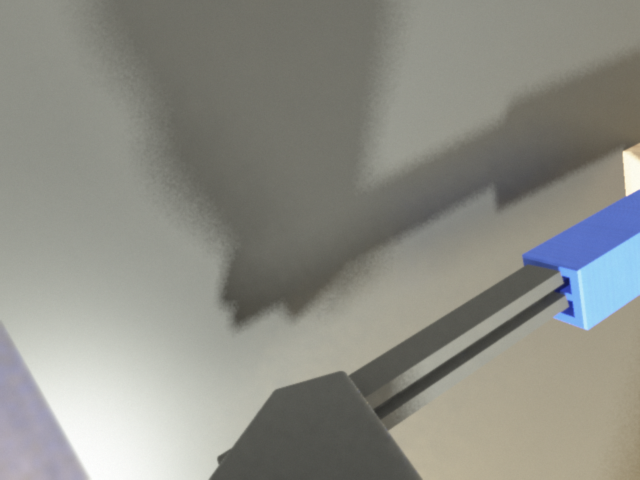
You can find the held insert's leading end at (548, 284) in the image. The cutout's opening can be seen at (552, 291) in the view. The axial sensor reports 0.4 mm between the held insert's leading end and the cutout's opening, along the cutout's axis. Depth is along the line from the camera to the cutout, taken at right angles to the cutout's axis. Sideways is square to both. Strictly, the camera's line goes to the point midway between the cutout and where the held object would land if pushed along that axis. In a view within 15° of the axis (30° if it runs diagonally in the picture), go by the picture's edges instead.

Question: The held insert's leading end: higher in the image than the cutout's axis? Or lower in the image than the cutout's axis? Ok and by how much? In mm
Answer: higher, 2 mm
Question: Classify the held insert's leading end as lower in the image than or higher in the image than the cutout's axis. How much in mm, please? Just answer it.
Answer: higher, 2 mm
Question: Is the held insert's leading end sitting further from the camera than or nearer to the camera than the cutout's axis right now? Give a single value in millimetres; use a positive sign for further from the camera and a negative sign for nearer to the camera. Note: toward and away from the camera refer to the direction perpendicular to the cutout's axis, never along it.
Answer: -1
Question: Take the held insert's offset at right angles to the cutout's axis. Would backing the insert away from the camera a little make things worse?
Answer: No
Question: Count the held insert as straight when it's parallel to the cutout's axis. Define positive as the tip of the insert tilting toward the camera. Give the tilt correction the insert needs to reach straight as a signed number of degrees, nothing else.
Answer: -2
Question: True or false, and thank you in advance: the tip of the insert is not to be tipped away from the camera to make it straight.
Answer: False
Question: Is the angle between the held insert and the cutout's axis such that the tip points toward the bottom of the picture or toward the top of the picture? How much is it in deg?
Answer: up, 1°
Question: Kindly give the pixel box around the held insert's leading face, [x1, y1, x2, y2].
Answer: [528, 263, 569, 305]
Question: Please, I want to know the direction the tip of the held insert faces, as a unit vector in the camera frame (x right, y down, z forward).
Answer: [0.85, -0.43, 0.31]
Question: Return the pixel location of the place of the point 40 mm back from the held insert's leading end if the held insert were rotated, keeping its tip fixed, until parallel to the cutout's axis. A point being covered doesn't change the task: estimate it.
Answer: (392, 379)
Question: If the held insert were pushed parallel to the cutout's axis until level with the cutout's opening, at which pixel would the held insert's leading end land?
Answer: (549, 283)
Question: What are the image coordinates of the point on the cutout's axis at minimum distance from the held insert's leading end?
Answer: (550, 292)
